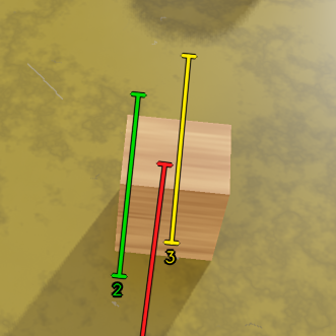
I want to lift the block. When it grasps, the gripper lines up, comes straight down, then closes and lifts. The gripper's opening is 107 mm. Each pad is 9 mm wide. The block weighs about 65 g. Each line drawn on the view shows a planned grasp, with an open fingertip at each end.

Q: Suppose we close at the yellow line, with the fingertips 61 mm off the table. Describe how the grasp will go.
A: The fingers miss it, and close on air.
